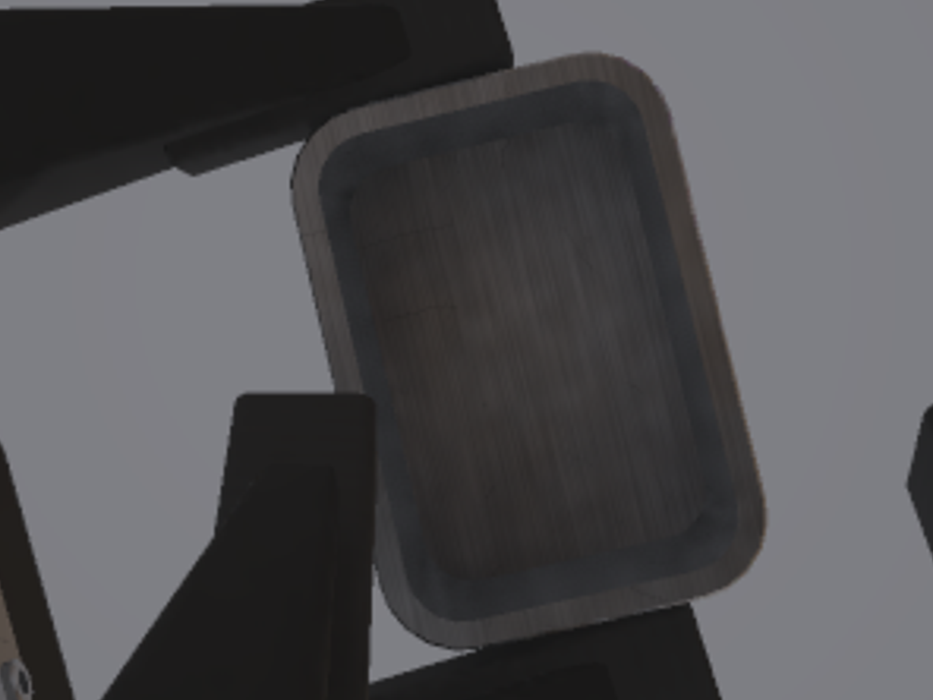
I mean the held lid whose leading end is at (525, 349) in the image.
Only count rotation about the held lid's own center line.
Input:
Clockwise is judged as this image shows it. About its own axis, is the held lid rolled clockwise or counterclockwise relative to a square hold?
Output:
Clockwise
